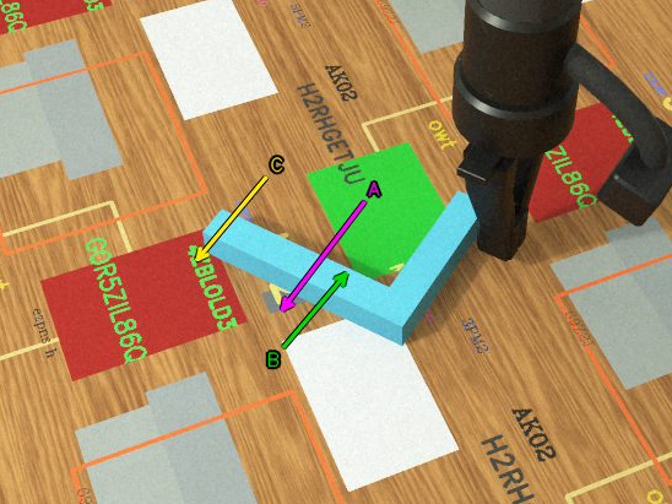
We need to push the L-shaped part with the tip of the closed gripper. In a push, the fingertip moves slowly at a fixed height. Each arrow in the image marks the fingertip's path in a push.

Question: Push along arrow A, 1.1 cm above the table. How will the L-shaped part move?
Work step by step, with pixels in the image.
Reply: The push goes from [364, 202] to [282, 309].
In the image, it goes mostly down.
The center of mass is at [359, 267].
The push's line passes left of the center of mass.
Pushing down, left of the center of mass, turns it counterclockwise.
Answer: It slides, and turns counterclockwise by about 20° (seen from above).
